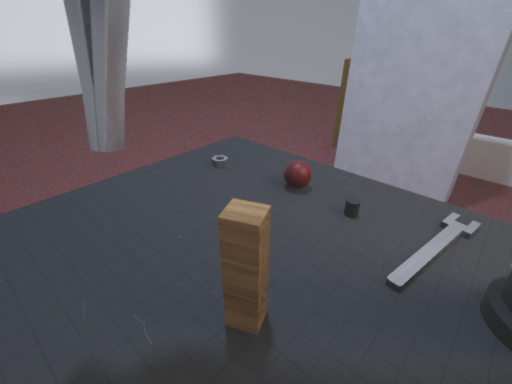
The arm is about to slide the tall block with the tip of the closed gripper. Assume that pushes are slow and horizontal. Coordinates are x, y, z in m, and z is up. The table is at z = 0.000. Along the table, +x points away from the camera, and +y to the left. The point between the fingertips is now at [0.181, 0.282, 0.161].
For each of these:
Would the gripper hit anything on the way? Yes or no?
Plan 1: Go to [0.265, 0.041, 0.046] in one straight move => No
